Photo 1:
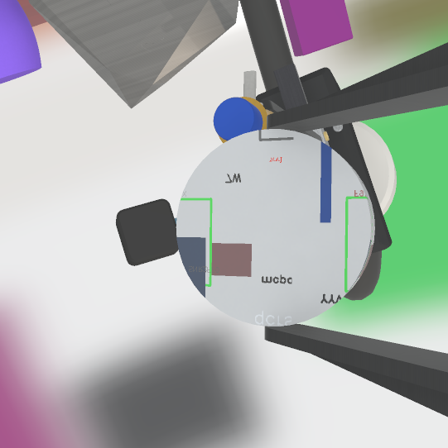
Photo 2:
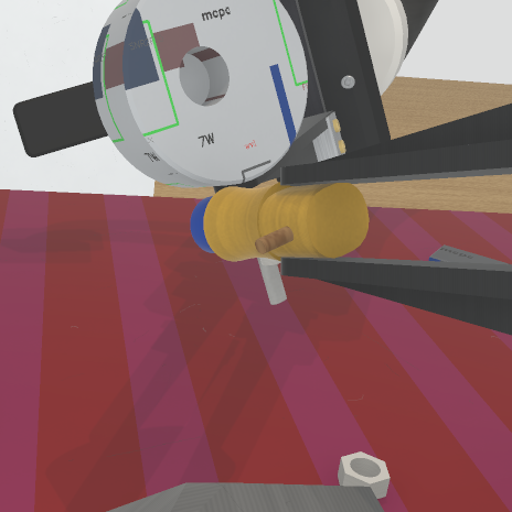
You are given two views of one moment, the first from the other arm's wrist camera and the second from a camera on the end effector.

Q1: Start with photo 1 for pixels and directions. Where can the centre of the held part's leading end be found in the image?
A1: (233, 118)

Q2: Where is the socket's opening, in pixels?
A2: (262, 230)

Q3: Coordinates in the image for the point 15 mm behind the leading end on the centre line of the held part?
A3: (248, 127)

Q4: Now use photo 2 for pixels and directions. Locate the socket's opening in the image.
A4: (204, 76)

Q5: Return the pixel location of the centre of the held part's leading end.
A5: (212, 224)

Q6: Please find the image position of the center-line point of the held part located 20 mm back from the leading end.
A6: (268, 222)

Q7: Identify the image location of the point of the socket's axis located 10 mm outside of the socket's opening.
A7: (230, 68)

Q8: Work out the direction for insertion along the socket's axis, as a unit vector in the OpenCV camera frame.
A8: [-0.50, 0.00, 0.87]

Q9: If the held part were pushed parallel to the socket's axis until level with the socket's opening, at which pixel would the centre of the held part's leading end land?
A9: (211, 224)

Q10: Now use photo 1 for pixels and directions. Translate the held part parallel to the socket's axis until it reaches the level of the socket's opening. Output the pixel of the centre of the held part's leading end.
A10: (233, 118)

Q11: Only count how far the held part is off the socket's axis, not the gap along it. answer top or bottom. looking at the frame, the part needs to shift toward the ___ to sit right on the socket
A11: bottom

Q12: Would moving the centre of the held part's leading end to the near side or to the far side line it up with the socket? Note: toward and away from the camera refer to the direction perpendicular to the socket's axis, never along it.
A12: near side

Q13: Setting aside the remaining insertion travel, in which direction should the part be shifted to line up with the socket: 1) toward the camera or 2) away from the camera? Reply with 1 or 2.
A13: 1

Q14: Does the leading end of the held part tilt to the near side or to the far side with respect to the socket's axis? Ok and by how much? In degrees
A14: 2° to the far side

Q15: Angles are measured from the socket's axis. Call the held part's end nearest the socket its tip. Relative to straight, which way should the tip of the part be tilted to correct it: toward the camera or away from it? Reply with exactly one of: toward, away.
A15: toward

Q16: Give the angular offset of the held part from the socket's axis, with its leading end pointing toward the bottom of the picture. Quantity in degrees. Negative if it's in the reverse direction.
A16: 0

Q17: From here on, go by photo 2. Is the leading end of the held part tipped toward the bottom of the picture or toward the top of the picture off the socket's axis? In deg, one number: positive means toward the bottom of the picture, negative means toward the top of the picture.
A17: 1
